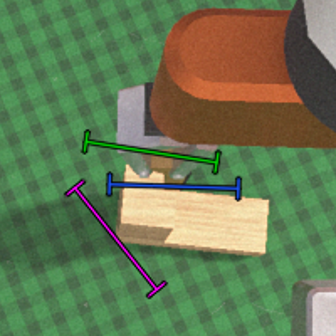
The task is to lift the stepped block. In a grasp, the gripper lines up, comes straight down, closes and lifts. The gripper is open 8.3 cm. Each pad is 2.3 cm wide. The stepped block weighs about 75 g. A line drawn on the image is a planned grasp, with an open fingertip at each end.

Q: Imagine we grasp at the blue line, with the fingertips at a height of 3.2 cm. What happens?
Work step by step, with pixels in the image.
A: Open fingertips: (109, 184) and (238, 188)
Way in: clear.
The fingers overlap it by 4.3 cm from their tips.
Width at the pads: 3.2 cm
Once gripped, the pads press on it head-on.
Weight: about 75 g
Center of mass: (168, 213), 2.2 cm horizontally from the middle of where it's gripped
The pads can hold that.
Answer: It's held firmly, and lifts cleanly.
